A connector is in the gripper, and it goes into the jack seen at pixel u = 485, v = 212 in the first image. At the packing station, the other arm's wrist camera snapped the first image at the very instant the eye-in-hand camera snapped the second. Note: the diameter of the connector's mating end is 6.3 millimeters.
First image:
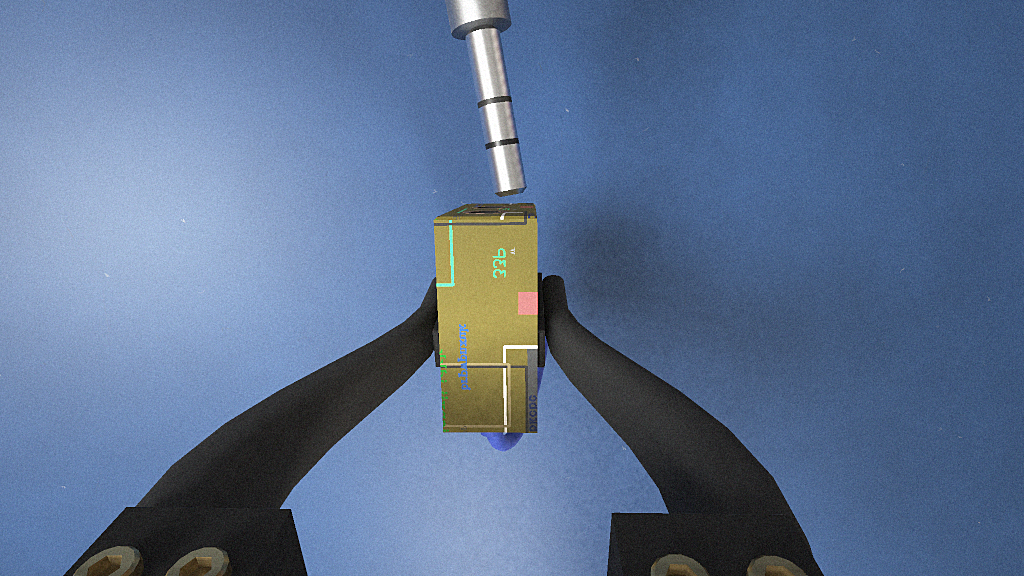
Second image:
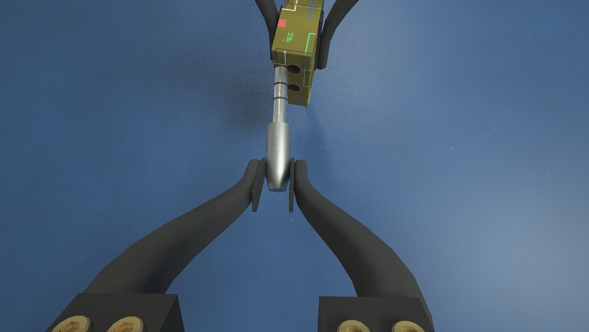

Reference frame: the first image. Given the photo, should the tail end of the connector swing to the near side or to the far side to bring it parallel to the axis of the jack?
near side
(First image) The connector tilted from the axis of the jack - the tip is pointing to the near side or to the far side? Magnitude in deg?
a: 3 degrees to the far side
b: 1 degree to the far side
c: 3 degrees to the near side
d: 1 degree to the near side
c
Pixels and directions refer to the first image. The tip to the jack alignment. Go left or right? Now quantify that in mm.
left, 5.1 mm
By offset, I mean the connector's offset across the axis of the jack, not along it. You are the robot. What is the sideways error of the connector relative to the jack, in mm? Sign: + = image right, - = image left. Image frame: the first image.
+5.1 mm
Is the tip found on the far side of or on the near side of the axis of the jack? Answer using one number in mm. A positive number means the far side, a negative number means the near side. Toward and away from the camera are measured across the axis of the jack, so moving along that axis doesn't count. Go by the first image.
-4.0
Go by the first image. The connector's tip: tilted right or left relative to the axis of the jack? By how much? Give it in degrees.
right, 10 degrees
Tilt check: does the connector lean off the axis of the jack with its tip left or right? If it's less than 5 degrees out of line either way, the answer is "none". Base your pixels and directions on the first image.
right
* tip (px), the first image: (511, 195)
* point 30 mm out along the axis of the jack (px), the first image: (481, 50)
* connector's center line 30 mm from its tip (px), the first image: (481, 29)
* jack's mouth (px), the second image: (293, 69)
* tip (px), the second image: (281, 68)
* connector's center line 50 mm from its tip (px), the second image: (278, 170)
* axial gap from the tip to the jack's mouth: 3.4 mm
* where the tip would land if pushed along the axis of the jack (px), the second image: (282, 62)
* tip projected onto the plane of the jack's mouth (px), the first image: (511, 213)
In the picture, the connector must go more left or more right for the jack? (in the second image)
More right
